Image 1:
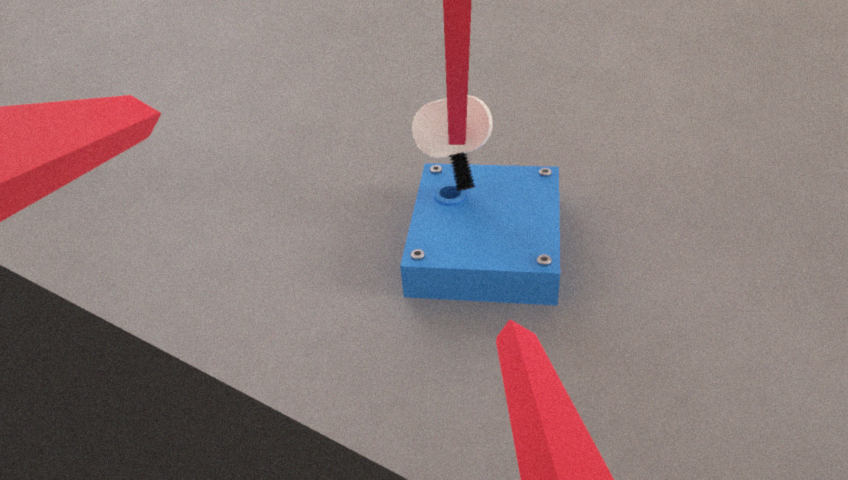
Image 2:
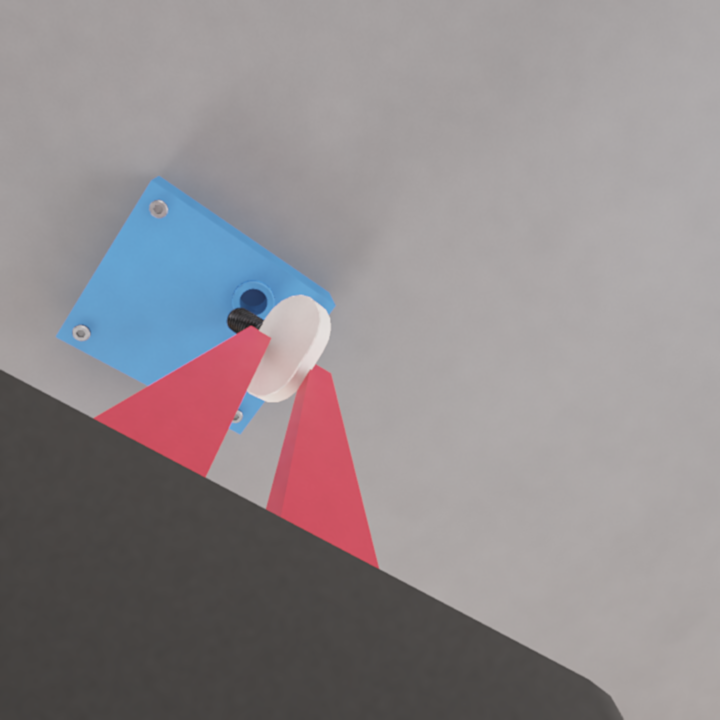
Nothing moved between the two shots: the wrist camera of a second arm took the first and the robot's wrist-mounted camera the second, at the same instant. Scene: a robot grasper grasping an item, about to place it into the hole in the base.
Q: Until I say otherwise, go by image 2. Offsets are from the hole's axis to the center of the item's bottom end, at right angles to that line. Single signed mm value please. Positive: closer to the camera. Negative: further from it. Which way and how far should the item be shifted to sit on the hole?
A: 4

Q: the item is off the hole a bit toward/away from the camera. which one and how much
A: away, 4 mm

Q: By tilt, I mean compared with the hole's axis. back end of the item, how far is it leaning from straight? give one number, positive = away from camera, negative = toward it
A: +3.8°

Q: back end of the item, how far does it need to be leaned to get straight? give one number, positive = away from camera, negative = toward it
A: -3.8°
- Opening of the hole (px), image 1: (450, 192)
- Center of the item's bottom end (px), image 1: (465, 188)
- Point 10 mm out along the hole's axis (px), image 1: (449, 171)
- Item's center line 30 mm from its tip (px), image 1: (448, 111)
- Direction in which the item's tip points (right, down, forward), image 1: [0.23, 0.96, 0.15]
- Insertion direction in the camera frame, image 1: [0.06, 0.77, 0.64]
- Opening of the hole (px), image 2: (253, 302)
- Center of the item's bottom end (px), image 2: (237, 319)
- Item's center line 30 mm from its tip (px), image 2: (296, 355)
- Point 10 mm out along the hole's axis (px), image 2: (254, 312)
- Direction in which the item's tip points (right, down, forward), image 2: [-0.67, -0.38, 0.64]
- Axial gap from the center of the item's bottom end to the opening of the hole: 3 mm
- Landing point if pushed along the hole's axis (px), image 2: (237, 315)
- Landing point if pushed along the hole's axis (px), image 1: (466, 195)
